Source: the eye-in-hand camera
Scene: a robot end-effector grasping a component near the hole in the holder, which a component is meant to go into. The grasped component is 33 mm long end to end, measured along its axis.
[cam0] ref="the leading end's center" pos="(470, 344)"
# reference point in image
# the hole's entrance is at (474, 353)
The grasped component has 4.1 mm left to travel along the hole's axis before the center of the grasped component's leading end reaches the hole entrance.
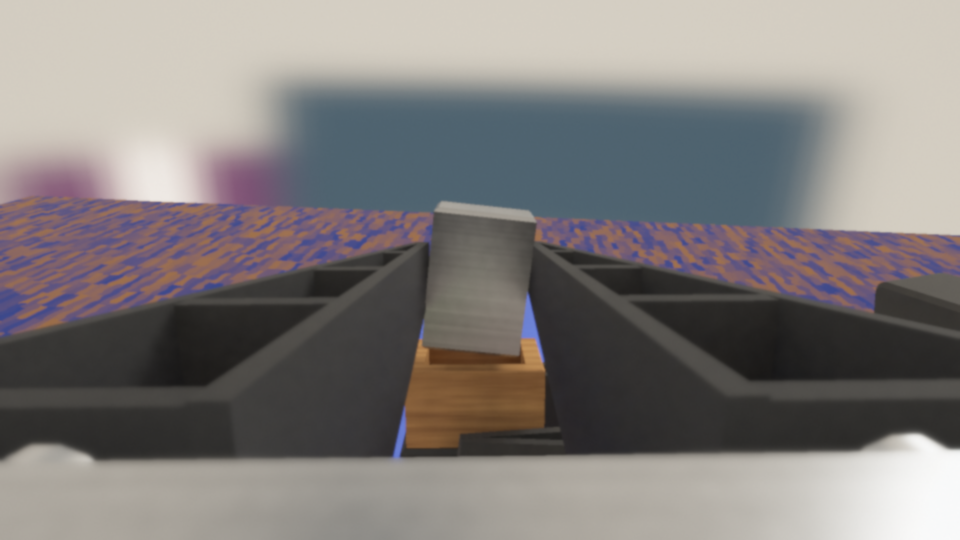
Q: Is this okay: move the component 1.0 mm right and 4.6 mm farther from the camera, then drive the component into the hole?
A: Not yet. Swing the component's tail end 7° left, pivoting on its leading end. Then make that move, and slide it straight in.
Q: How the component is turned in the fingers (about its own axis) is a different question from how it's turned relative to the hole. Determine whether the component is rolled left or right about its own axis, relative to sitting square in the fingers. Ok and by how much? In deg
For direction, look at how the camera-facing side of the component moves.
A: 0°
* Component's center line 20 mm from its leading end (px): (479, 264)
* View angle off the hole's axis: 68°
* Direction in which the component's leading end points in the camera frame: [-0.11, 0.97, 0.23]
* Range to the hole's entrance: 14.1 cm
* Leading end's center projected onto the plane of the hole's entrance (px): (470, 360)
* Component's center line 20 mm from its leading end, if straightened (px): (469, 263)
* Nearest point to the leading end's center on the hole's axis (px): (474, 337)
